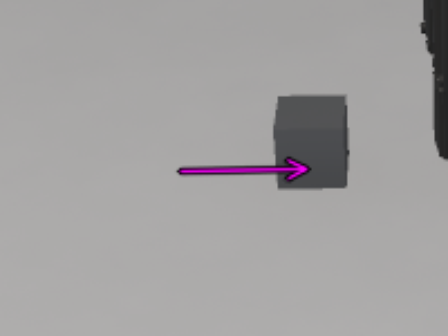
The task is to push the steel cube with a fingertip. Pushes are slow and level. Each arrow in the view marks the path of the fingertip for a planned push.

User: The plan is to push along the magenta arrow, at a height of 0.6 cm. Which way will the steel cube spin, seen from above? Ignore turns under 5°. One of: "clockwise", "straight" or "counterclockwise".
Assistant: counterclockwise
